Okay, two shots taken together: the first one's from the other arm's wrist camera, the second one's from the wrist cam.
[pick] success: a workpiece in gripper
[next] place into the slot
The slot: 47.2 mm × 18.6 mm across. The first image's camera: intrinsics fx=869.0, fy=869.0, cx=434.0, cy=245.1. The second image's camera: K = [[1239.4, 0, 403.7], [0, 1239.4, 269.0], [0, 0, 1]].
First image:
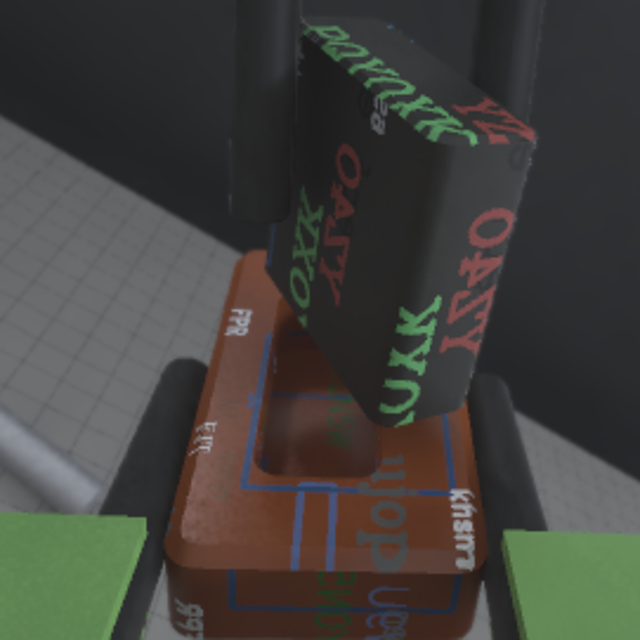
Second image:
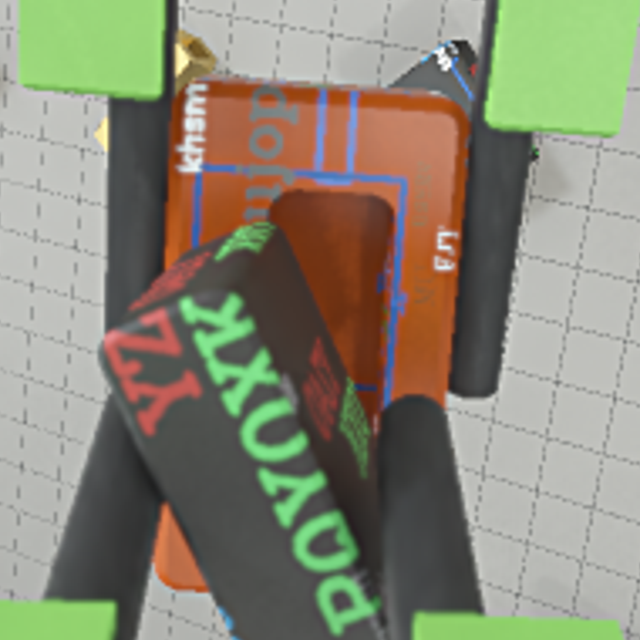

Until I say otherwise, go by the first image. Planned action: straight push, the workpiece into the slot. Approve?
Not yet. Swing the workpiece's tail end 5° left, pivoting on its leading end. Twist it 27° clockwise, as seen from its tail end. Shift the workpiece 5 mm left and 3 mm towards the camera. Then push it straight in.
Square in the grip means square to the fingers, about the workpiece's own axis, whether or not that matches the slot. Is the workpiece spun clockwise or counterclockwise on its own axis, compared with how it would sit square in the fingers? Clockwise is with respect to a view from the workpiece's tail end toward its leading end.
Counterclockwise
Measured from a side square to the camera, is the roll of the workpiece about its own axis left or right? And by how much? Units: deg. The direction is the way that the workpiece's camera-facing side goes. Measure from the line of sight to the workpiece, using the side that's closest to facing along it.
Right, 33°
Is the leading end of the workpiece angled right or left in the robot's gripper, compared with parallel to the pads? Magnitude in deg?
Left, 5°
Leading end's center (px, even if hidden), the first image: (356, 332)
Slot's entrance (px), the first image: (324, 372)
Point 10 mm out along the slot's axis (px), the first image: (327, 322)
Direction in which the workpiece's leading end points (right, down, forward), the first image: [-0.19, 0.85, 0.49]
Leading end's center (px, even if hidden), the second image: (288, 379)
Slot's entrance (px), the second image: (323, 350)
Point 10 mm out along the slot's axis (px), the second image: (324, 370)
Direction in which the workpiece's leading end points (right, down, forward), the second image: [0.00, -0.20, 0.98]
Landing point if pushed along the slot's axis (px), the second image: (289, 367)
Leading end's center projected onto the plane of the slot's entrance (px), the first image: (354, 363)
